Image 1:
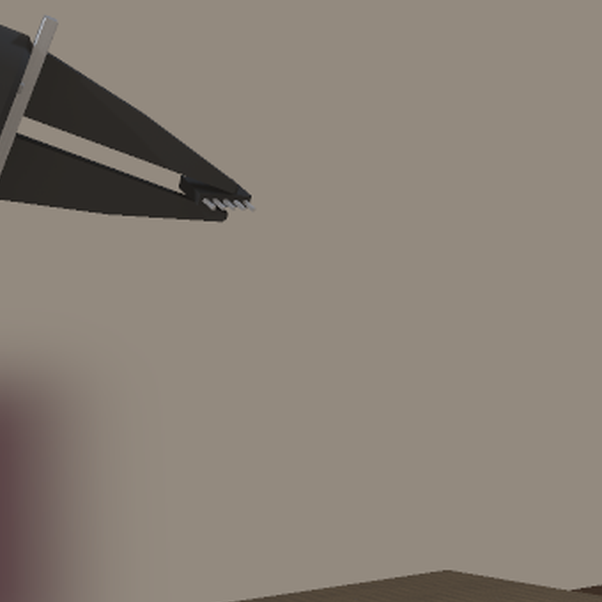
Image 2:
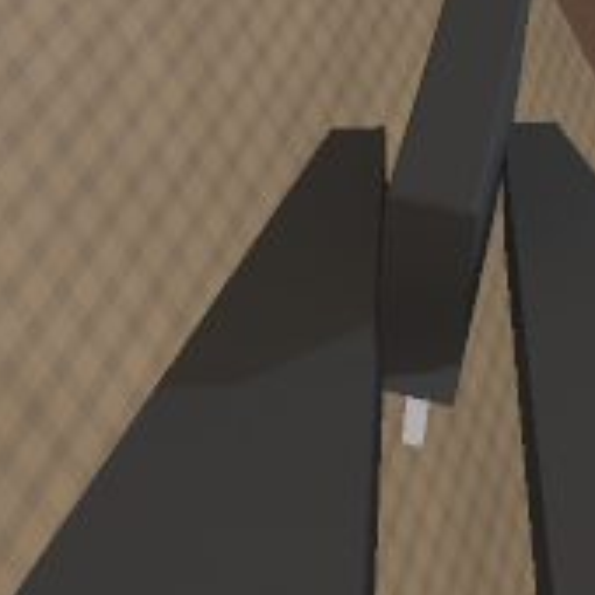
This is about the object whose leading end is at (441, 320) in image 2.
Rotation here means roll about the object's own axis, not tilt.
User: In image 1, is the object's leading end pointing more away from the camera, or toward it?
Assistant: Toward

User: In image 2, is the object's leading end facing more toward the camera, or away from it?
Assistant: Away

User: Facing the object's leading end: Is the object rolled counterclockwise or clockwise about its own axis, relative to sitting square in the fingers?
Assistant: Counterclockwise

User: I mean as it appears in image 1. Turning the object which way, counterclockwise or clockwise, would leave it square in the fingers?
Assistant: Clockwise
